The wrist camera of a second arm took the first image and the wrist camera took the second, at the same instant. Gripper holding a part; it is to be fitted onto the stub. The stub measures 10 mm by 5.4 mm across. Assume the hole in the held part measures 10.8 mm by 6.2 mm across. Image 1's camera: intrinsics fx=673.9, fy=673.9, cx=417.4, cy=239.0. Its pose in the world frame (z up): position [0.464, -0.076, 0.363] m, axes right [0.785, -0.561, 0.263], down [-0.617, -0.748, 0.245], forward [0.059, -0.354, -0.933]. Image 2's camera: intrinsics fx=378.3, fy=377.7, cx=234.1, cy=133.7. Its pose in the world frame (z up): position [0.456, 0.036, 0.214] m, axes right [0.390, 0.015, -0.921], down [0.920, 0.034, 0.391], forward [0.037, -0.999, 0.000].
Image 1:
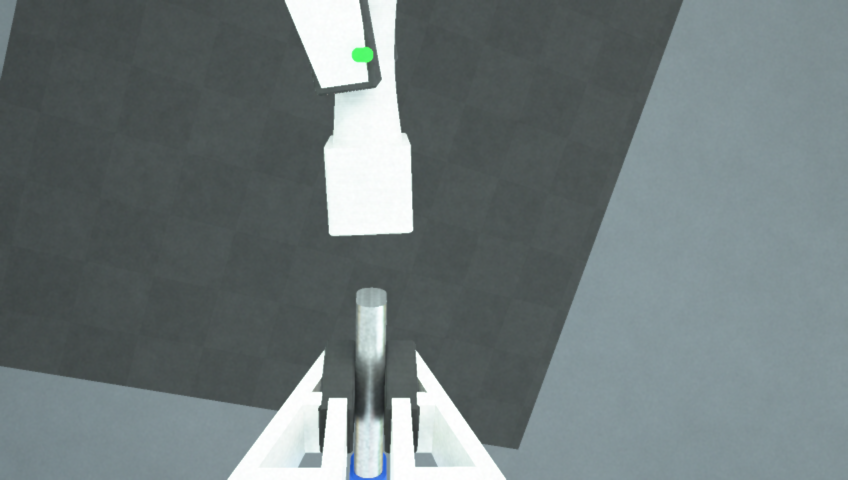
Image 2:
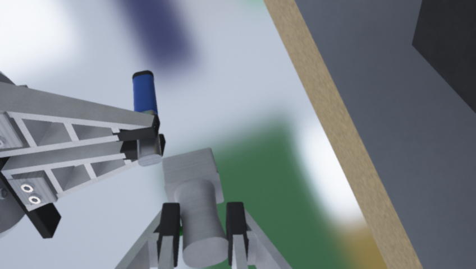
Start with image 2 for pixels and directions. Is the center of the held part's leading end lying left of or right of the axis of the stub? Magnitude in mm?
right, 15.4 mm
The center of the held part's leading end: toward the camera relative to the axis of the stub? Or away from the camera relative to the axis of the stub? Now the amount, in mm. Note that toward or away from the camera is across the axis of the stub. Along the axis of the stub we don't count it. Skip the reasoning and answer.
toward, 1.9 mm
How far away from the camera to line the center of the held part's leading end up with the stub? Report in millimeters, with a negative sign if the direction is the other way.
1.9
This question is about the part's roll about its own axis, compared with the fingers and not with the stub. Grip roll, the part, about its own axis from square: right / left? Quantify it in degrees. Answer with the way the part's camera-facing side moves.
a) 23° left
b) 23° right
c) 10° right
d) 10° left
d
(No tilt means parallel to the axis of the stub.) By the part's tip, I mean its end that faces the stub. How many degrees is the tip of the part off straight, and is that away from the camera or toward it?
3°, away from the camera
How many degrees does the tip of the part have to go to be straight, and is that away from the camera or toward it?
3°, toward the camera
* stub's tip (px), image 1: (371, 297)
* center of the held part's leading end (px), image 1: (371, 221)
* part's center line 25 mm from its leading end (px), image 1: (365, 91)
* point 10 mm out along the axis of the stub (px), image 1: (372, 243)
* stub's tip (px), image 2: (150, 160)
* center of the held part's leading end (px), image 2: (189, 167)
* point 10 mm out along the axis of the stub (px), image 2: (151, 176)
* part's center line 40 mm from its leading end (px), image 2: (205, 245)
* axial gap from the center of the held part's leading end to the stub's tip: 10.0 mm
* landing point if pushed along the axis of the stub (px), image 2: (186, 151)
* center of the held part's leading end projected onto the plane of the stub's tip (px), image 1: (370, 269)
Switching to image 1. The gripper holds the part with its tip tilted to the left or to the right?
The tip is tilted to the right.
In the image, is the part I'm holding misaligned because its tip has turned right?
Yes
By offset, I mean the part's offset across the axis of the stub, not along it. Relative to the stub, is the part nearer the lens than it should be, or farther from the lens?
Farther
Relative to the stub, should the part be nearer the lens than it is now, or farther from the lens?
Nearer
